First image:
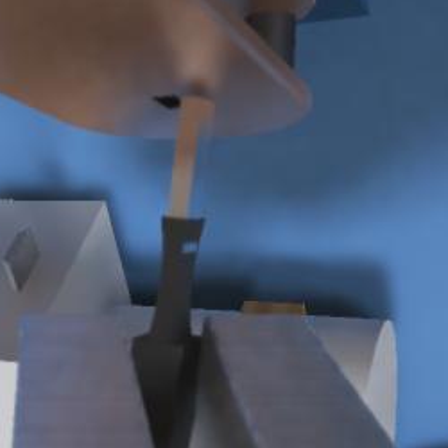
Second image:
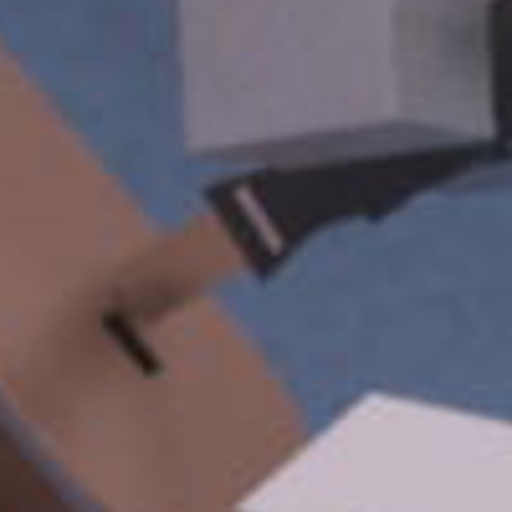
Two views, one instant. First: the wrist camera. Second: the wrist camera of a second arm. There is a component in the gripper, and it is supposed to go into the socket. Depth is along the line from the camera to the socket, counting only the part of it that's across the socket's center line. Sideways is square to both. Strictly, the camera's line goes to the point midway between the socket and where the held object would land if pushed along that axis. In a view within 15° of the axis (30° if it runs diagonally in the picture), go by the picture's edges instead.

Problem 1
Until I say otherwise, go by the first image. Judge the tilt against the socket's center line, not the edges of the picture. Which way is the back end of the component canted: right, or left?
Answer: It's canted left.
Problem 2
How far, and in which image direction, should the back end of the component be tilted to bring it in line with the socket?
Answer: 4.5° to the right
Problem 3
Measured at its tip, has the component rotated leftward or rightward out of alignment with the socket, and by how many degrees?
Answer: Rightward, 4.5°
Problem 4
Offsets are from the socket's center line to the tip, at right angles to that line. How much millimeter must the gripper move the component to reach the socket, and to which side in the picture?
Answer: 2 mm to the left
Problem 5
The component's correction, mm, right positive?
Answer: -2 mm
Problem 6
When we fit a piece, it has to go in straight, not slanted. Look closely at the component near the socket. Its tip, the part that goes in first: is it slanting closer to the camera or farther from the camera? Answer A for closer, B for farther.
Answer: A
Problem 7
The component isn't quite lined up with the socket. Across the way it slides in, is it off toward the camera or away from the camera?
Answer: toward
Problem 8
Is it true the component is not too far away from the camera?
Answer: Yes
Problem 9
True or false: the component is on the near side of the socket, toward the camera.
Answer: True
